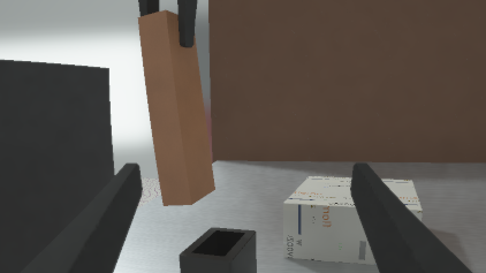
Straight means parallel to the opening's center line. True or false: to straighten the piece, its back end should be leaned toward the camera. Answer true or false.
true
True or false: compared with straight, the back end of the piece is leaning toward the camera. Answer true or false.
false
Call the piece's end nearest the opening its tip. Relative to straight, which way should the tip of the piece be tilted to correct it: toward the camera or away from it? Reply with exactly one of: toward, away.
away
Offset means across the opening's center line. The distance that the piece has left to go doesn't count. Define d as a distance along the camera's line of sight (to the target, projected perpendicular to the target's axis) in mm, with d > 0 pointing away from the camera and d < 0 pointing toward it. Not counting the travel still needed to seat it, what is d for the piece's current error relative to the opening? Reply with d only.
26
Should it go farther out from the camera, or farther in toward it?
Farther in toward the camera, 26 mm.
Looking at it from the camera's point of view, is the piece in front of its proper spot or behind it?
behind
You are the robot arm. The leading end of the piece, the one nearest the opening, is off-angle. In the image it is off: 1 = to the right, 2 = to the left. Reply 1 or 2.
1
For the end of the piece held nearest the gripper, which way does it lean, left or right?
left
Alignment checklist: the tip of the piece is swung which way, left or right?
right
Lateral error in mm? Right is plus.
-17 mm
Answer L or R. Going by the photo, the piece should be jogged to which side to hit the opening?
R
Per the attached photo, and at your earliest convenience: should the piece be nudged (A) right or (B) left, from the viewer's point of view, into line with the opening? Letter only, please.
A
